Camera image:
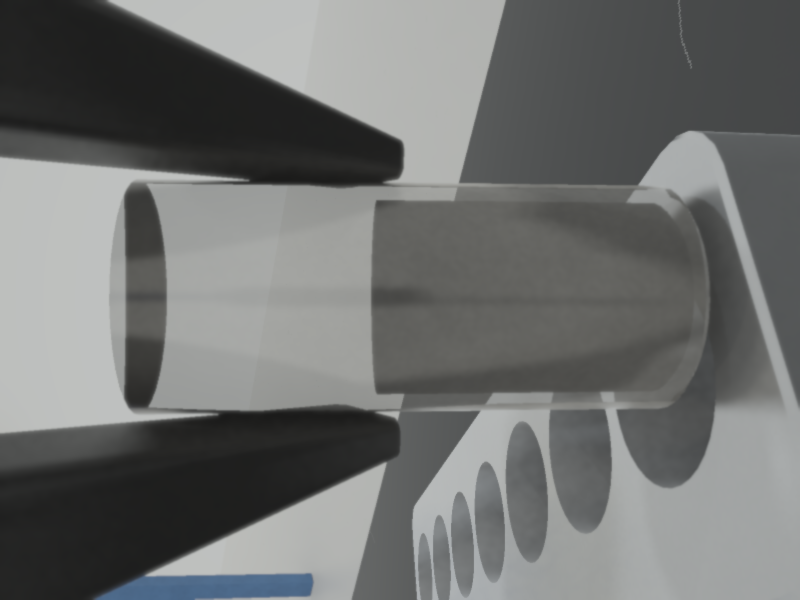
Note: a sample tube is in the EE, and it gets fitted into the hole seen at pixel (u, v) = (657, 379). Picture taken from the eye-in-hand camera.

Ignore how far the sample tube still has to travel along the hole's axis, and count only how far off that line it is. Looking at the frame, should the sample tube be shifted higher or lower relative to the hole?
Lower
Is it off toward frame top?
Yes
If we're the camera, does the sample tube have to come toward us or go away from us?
away from us
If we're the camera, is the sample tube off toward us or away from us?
toward us
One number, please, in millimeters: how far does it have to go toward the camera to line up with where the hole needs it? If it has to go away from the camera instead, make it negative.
-6.0 mm
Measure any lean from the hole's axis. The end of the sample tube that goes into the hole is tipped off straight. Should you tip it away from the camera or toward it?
away
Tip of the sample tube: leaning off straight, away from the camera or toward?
Toward
